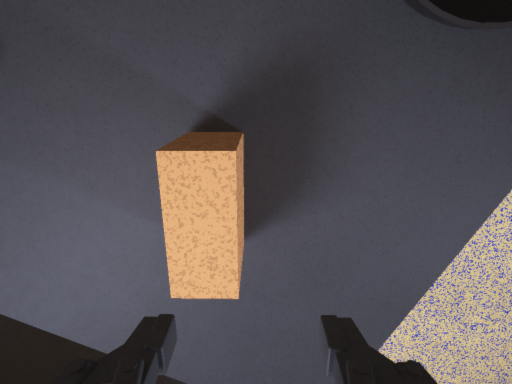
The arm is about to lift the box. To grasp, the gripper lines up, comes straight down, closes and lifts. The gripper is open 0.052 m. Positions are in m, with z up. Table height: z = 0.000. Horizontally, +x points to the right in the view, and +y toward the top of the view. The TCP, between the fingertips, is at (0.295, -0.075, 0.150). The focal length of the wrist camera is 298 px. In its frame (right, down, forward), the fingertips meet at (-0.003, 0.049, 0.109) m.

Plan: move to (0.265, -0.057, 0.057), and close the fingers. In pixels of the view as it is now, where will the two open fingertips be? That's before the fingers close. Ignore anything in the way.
(165, 196) and (246, 196)

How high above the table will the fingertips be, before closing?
0.057 m

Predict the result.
It's held firmly, and lifts cleanly.

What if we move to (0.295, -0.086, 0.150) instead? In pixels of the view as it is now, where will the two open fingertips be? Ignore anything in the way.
(179, 352) and (316, 353)

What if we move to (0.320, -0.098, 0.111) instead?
(247, 306) and (349, 306)

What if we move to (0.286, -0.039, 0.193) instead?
(54, 347) and (326, 348)

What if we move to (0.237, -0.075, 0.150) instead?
(19, 325) and (160, 326)
